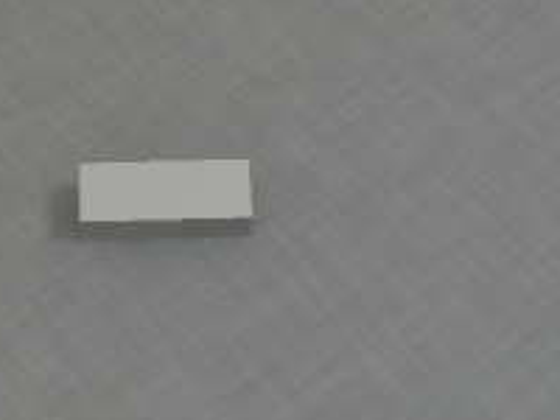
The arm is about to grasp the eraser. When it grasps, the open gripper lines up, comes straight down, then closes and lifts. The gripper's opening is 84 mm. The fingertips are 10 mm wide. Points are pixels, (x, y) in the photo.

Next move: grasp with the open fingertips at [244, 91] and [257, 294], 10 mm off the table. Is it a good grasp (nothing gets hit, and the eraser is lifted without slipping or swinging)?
Yes.
